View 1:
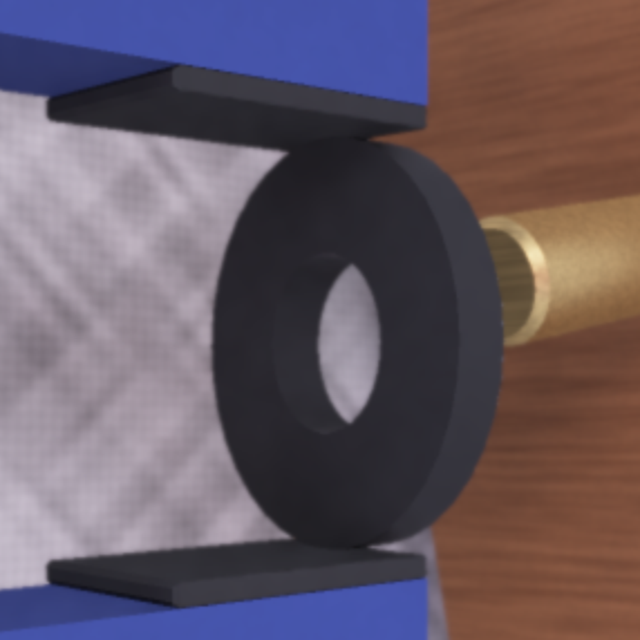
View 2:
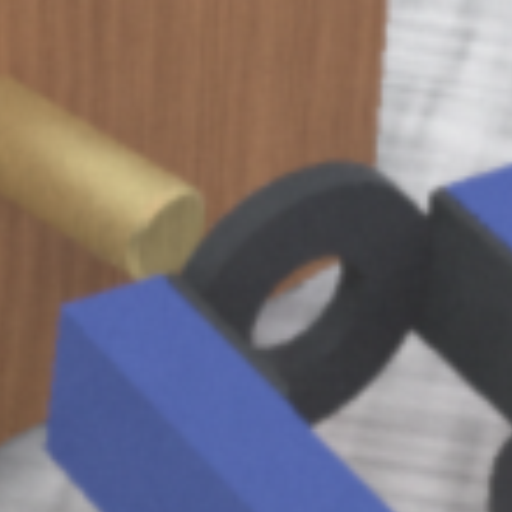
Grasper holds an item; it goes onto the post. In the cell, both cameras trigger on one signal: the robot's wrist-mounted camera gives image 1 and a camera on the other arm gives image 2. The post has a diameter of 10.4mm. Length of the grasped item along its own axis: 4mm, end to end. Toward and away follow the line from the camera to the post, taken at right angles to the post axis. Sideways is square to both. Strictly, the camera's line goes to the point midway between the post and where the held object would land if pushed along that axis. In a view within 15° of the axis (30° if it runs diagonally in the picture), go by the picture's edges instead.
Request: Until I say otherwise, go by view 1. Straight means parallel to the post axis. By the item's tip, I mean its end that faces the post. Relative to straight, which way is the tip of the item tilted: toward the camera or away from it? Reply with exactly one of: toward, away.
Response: toward
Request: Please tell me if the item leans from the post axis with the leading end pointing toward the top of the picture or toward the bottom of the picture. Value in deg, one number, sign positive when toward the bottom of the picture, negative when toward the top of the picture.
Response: 11
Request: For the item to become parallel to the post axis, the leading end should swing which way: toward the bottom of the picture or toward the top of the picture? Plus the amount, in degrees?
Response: Up, 11 degrees
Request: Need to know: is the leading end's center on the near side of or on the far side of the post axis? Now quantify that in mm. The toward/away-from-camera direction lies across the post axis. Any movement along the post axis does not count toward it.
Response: Far side, 1.0 mm
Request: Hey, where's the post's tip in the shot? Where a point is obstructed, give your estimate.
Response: (493, 283)
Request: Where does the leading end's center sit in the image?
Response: (371, 344)
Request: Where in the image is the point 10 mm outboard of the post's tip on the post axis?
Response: (401, 301)
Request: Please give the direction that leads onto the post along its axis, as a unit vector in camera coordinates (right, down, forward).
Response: [0.60, -0.18, 0.78]
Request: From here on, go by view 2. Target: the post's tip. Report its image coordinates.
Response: (171, 237)
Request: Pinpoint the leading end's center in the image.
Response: (284, 291)
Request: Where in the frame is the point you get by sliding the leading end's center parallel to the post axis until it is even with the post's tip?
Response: (191, 234)
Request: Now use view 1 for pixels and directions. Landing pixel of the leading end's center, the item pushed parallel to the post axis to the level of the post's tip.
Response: (491, 317)
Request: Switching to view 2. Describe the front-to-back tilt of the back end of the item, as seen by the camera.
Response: Leaning toward the camera
